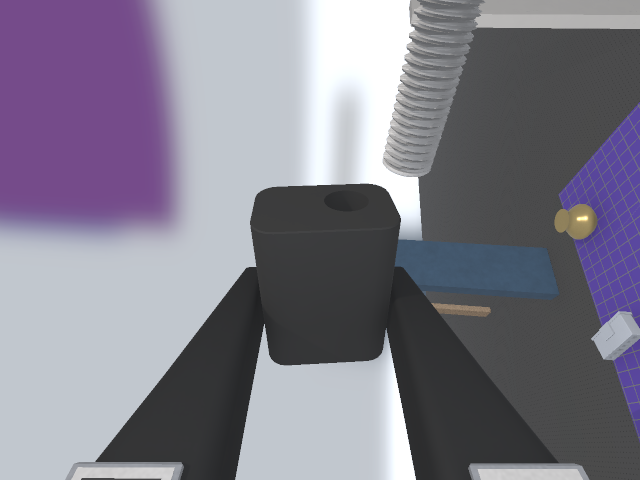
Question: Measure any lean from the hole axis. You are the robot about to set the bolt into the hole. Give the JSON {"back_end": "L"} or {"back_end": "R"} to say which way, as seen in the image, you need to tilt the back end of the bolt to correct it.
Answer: {"back_end": "L"}

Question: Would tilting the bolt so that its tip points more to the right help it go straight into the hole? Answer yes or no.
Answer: yes

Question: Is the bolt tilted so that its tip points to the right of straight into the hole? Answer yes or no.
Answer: no

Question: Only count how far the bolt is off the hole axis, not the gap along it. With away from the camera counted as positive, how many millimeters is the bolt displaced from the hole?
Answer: -7.0 mm

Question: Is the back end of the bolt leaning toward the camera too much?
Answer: Yes

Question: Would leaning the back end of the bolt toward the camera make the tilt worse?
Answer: Yes

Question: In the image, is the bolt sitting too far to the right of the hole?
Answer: Yes

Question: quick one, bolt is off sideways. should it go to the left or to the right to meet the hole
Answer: to the left
